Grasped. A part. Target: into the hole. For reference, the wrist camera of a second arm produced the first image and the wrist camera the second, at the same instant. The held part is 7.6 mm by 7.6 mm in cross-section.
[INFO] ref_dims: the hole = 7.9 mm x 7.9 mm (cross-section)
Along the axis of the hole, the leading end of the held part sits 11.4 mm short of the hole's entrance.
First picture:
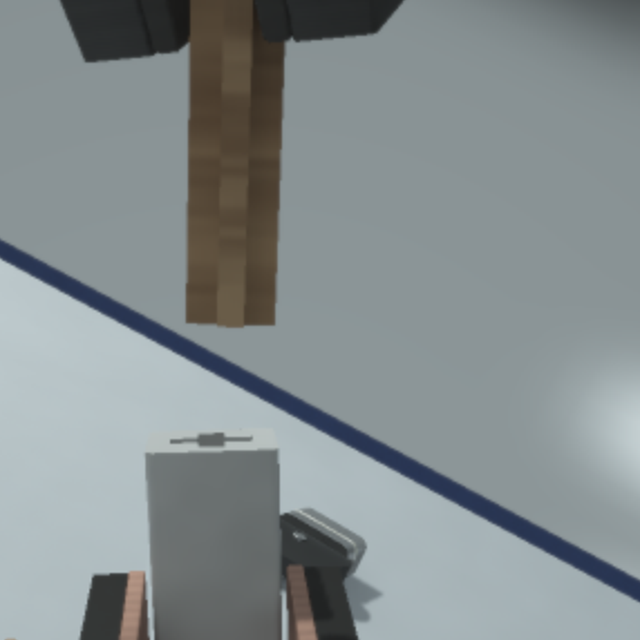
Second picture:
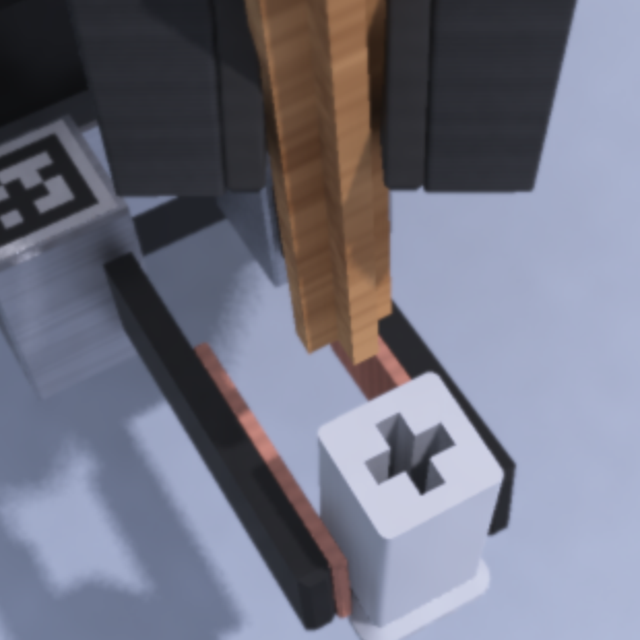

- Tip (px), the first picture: [230, 323]
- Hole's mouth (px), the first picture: [211, 439]
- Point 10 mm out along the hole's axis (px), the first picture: [207, 333]
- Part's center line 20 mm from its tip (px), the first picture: [236, 71]
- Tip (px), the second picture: [343, 323]
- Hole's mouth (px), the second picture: [410, 453]
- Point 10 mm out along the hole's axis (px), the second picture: [416, 399]
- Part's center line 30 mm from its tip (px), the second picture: [322, 78]
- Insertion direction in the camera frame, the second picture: [0.00, 0.40, 0.91]
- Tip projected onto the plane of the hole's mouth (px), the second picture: [343, 390]
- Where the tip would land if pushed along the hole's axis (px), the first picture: [234, 454]

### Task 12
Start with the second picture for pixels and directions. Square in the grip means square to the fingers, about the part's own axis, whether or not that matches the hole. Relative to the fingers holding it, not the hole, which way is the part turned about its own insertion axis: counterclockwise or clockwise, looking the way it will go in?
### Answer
Counterclockwise

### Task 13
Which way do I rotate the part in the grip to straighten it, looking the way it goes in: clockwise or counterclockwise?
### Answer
clockwise

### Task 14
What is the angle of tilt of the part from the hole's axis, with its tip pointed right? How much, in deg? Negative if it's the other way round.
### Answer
3

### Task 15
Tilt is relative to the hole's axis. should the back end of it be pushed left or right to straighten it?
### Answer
right

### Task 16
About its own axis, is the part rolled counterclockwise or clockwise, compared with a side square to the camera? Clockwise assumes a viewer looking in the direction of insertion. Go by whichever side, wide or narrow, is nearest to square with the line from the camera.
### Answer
Counterclockwise

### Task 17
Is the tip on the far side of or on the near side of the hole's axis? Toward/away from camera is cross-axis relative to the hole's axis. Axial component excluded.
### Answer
Far side

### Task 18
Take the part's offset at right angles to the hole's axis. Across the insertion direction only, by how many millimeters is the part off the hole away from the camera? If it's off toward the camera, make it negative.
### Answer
+6 mm

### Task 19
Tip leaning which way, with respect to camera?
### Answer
Away from the camera.

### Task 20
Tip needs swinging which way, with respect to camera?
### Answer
Toward the camera.

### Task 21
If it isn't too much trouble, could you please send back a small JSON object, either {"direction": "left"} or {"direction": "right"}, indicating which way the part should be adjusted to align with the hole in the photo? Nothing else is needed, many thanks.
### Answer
{"direction": "right"}
